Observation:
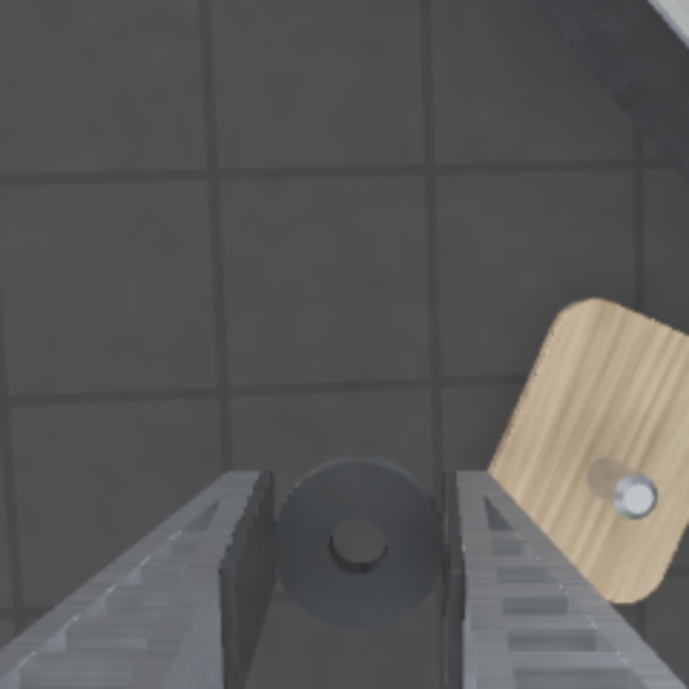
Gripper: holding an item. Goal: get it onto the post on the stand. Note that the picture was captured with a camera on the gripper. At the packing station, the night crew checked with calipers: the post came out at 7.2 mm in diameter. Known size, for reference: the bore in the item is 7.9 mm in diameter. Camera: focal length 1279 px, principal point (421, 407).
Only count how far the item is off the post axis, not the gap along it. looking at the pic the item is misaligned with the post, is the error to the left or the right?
to the left

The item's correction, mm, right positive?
43.7 mm

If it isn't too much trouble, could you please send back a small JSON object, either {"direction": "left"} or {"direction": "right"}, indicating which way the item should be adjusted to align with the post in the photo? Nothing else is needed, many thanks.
{"direction": "right"}

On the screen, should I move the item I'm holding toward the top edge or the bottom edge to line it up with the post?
top

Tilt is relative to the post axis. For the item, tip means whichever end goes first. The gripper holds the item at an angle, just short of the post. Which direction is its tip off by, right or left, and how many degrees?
Right, 7 degrees
